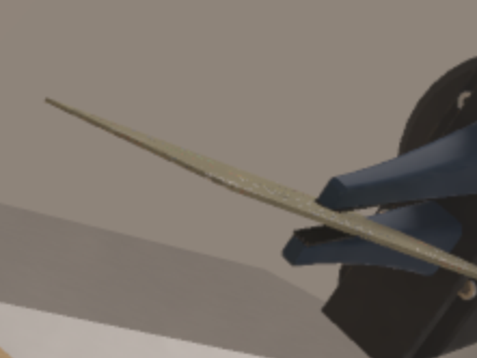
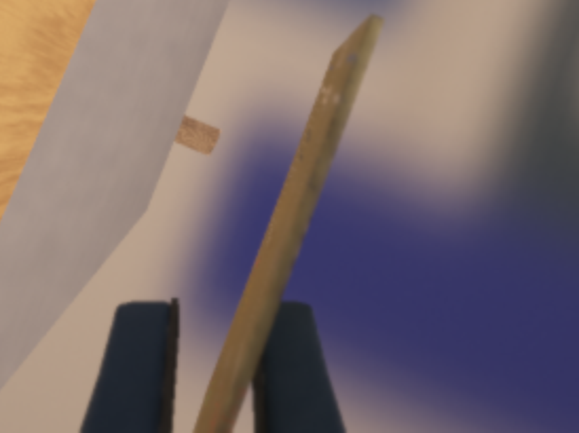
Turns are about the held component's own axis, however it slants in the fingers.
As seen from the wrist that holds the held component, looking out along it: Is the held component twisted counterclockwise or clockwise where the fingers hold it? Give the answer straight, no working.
clockwise
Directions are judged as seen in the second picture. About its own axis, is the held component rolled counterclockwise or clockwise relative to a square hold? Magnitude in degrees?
clockwise, 21.7°
